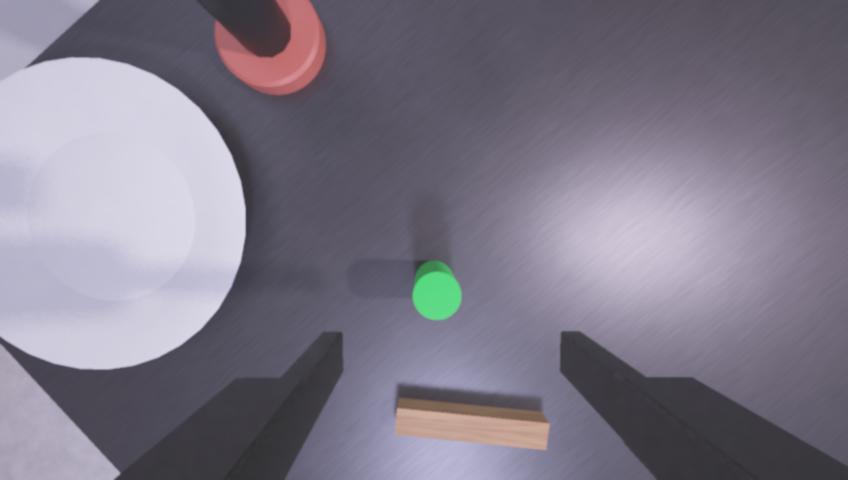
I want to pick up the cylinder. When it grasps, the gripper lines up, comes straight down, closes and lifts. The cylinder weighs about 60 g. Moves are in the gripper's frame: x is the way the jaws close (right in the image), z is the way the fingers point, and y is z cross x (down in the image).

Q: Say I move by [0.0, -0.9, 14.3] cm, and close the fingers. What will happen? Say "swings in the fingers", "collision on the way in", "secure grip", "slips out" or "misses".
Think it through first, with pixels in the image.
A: Open fingertips: [385, 275] and [490, 275]
Their height above the table: 2.6 cm
Way in: clear.
The fingers overlap it by 4.4 cm from their tips.
Width at the pads: 3.4 cm
Once gripped, the pads press on it head-on.
Weight: about 60 g
Center of mass: [435, 286], 0.9 cm horizontally from the middle of where it's gripped
The pads can hold that.
Answer: secure grip

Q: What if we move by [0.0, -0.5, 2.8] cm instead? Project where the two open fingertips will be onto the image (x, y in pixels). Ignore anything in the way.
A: [356, 321] and [537, 321]

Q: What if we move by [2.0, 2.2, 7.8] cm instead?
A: [403, 338] and [540, 337]
